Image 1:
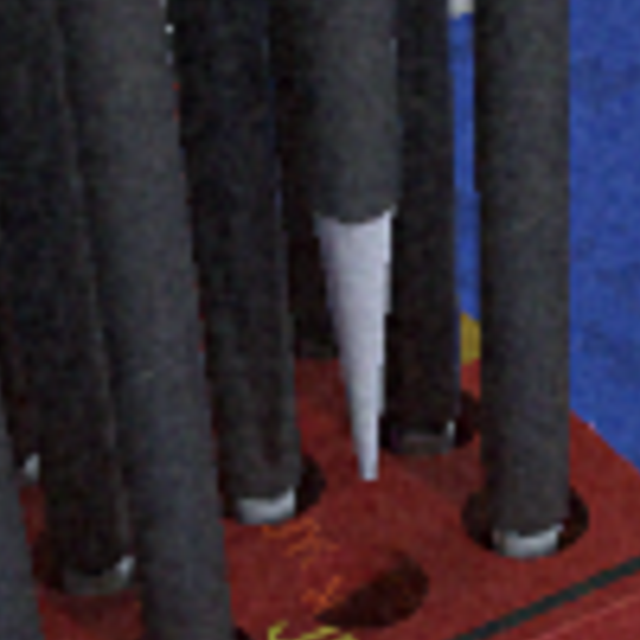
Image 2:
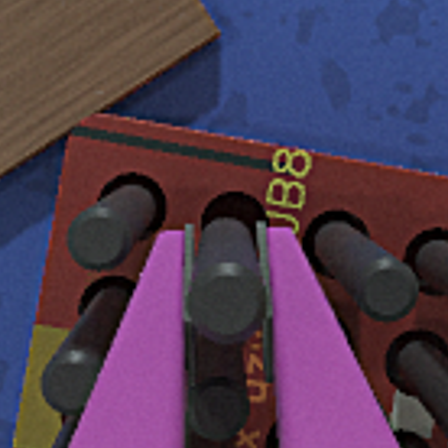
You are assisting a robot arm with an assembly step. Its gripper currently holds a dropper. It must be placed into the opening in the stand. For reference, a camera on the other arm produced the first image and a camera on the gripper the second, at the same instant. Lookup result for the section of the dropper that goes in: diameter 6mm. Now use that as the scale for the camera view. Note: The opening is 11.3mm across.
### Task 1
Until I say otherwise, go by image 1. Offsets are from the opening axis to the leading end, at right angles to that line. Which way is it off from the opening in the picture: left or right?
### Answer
Right
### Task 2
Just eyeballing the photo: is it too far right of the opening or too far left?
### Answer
It's too far right.
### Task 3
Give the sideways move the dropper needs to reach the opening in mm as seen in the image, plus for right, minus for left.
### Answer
-1 mm
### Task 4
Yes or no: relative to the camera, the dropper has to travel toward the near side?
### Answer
Yes
